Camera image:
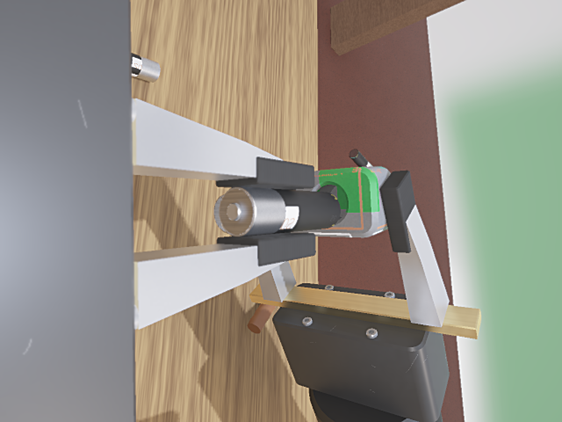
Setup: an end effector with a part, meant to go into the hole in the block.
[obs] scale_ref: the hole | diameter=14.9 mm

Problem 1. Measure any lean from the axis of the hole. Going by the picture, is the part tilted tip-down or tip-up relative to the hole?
tip-down
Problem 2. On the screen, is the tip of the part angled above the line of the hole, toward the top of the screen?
No
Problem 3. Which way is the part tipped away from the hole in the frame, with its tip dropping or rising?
dropping
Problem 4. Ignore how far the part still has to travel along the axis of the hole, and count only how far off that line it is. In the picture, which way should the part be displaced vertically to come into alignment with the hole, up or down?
Up
